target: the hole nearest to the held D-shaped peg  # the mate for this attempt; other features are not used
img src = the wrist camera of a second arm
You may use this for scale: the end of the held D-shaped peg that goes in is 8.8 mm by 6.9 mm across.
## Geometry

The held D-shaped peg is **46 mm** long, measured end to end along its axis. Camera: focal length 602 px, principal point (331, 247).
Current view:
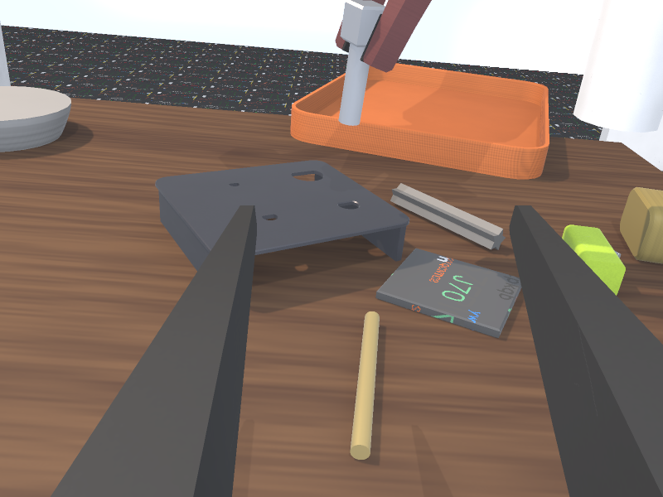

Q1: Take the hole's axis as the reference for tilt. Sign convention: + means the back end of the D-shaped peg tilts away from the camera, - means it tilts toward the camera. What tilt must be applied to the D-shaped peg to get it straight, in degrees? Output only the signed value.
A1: +5
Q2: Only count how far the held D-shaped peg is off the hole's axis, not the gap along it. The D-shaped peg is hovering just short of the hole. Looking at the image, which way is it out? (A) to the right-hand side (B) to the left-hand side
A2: B
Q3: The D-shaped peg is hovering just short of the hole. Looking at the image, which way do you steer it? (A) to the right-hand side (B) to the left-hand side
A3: A
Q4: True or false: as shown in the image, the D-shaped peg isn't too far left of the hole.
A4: False
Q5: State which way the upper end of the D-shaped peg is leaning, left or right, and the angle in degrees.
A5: Right, 4 degrees
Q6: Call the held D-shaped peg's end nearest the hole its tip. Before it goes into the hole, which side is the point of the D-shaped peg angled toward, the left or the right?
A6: It's angled toward the left.
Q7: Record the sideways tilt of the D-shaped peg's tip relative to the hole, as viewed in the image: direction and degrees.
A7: Left, 4°
